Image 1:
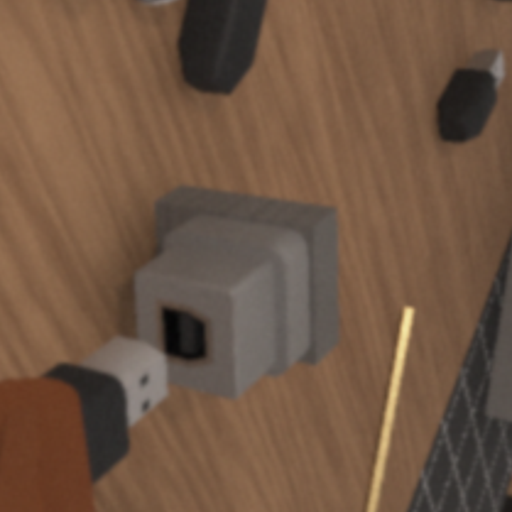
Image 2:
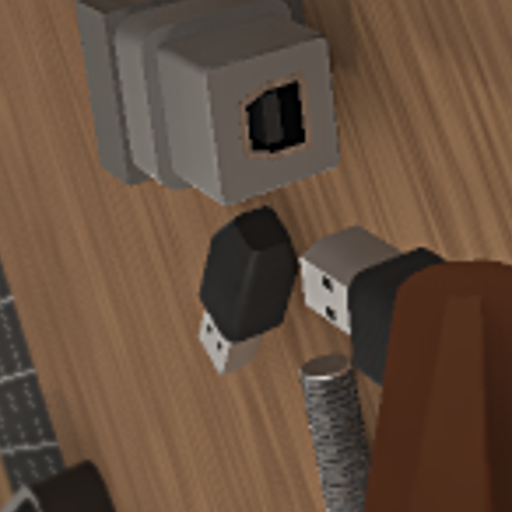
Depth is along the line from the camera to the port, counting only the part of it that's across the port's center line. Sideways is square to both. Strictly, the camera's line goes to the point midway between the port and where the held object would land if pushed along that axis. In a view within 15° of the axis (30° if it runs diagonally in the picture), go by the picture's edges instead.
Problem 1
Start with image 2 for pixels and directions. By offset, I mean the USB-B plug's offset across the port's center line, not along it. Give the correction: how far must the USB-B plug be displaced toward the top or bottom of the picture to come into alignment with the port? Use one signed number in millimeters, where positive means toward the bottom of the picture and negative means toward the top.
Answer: -11.1 mm
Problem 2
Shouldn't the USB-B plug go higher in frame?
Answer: Yes
